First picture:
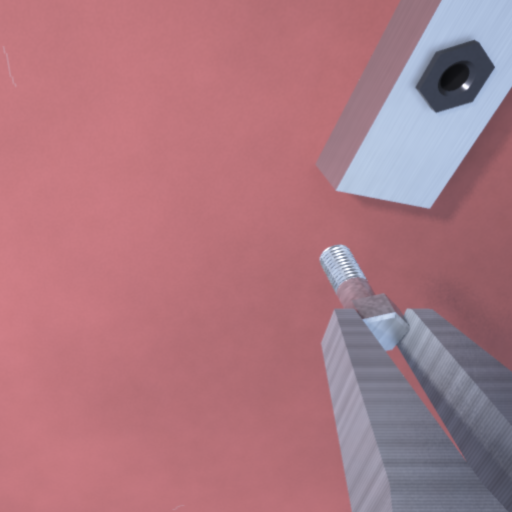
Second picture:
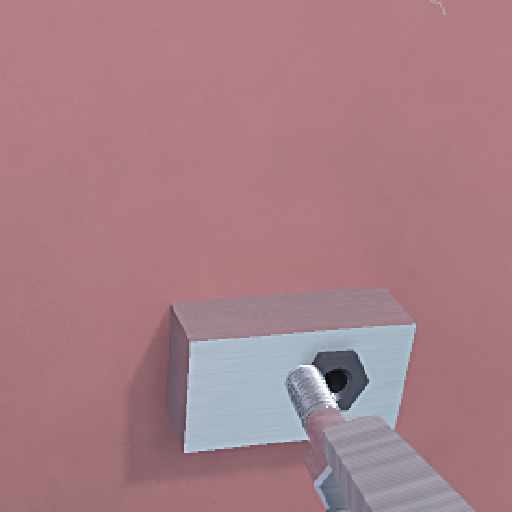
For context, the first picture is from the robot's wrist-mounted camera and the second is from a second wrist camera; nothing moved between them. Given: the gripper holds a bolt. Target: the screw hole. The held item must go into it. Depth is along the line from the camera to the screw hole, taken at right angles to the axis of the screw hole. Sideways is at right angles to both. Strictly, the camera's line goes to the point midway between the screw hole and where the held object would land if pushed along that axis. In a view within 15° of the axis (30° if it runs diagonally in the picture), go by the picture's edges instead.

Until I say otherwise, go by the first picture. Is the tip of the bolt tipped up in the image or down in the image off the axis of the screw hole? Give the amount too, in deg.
Up, 3.5°

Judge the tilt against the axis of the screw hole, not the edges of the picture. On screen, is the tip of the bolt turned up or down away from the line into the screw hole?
up

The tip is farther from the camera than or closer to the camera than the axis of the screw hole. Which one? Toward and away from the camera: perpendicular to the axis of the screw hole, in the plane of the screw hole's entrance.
Closer

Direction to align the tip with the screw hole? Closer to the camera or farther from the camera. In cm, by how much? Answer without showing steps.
Farther, 1.7 cm

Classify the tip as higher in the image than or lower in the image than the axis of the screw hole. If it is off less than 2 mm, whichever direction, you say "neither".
Lower

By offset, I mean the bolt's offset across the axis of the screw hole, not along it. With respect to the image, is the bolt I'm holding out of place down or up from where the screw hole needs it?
down

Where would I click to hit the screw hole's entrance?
[456, 78]

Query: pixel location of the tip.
[334, 255]

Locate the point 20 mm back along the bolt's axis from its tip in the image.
[370, 322]

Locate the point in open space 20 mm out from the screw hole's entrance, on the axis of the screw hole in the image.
[505, 111]

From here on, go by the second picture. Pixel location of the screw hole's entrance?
[335, 384]

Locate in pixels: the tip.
[302, 380]

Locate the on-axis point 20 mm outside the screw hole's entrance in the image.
[372, 443]

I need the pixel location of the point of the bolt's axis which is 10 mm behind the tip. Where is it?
[322, 420]

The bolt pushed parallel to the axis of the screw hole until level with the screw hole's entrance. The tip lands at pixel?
[220, 251]

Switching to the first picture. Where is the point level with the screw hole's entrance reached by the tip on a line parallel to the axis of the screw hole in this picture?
[272, 164]
